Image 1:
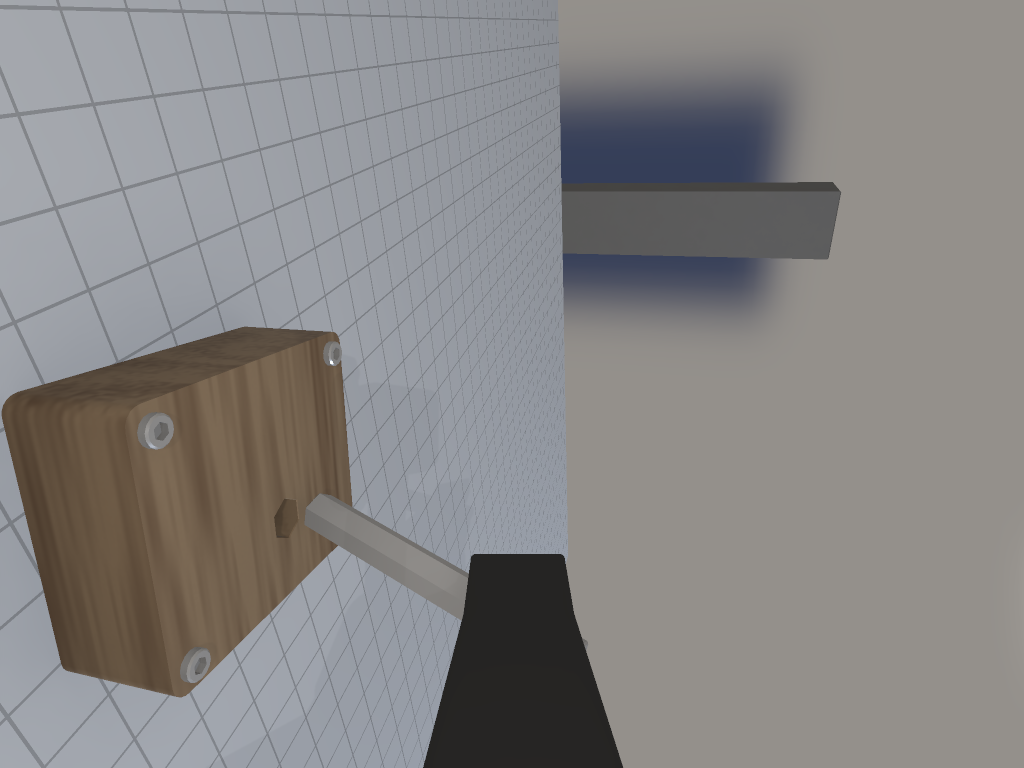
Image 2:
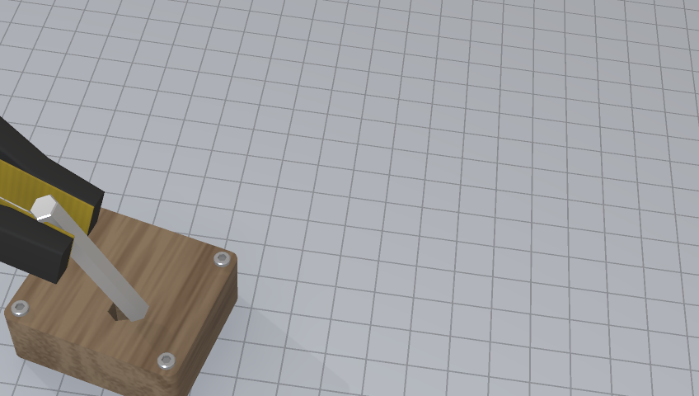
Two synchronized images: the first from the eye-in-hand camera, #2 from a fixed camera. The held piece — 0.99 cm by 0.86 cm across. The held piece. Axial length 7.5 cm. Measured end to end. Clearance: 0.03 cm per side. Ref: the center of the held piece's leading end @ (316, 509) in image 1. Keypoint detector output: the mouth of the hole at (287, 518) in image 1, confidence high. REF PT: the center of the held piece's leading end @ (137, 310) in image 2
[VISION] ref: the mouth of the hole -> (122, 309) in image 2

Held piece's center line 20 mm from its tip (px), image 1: (376, 543)
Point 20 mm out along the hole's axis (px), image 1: (360, 528)
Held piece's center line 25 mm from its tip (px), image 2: (109, 279)
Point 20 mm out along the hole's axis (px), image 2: (117, 279)
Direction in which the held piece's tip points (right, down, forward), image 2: [0.24, 0.53, 0.81]
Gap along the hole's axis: 4 mm
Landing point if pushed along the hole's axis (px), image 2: (138, 316)
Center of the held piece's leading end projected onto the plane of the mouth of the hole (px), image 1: (303, 507)
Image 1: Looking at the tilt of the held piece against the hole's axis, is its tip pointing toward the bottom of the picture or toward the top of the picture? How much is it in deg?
18 degrees up
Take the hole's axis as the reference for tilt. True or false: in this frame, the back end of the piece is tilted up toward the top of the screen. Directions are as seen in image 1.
False
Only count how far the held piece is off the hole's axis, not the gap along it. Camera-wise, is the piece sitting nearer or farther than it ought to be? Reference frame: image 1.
farther
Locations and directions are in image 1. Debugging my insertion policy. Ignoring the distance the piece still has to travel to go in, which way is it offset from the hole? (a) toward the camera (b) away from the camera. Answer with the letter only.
b
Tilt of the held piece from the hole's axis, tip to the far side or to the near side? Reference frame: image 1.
Far side
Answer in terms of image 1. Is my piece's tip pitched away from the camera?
Yes.
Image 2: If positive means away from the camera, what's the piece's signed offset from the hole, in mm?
-4 mm
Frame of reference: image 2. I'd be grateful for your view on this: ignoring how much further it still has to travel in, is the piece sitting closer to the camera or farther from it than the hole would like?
closer
